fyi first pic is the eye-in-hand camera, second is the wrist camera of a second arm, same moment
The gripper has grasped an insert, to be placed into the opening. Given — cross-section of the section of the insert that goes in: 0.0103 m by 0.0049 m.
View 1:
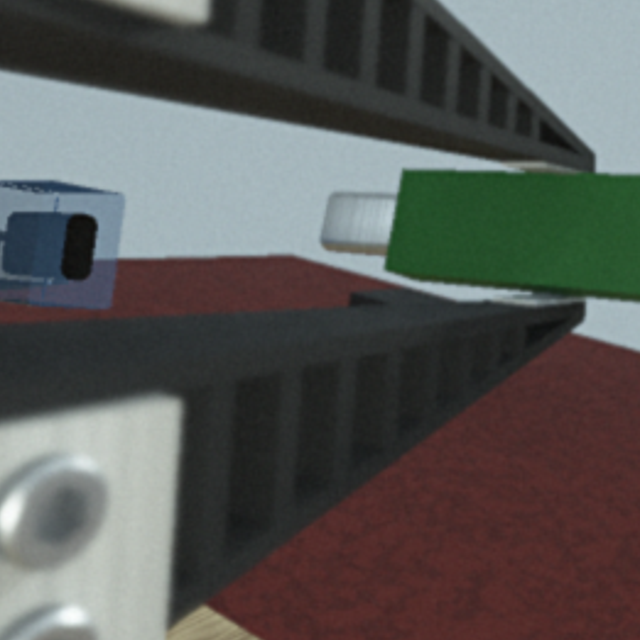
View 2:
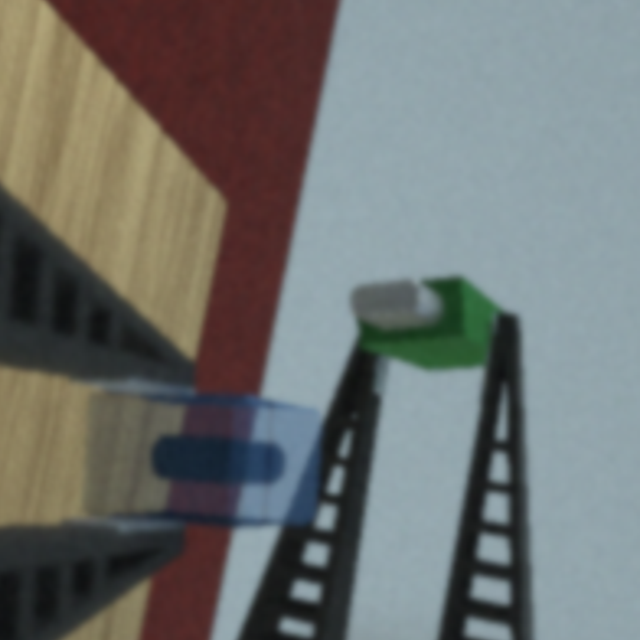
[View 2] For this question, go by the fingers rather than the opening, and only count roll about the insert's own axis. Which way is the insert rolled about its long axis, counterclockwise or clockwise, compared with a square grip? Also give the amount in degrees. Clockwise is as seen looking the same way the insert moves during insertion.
Clockwise, 12°

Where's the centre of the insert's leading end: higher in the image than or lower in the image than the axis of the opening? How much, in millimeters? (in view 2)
Higher, 26 mm

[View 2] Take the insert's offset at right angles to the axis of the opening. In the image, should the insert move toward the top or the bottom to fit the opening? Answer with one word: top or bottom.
bottom

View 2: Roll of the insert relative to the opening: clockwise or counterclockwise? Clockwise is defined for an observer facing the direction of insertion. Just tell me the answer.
Clockwise

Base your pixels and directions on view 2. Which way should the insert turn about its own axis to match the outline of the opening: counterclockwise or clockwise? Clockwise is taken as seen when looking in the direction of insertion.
Counterclockwise

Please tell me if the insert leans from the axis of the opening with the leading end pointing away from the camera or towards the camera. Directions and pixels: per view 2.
Towards

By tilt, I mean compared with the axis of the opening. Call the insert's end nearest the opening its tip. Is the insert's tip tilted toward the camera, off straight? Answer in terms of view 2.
Yes.
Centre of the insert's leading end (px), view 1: (332, 221)
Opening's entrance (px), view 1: (79, 246)
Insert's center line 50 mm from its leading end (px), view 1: (613, 238)
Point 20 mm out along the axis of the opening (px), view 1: (167, 252)
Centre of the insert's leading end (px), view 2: (384, 298)
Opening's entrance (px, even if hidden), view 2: (244, 461)
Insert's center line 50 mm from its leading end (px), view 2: (450, 334)
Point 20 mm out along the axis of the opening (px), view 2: (297, 465)
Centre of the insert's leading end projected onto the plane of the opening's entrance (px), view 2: (322, 261)
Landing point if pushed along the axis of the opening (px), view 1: (210, 217)
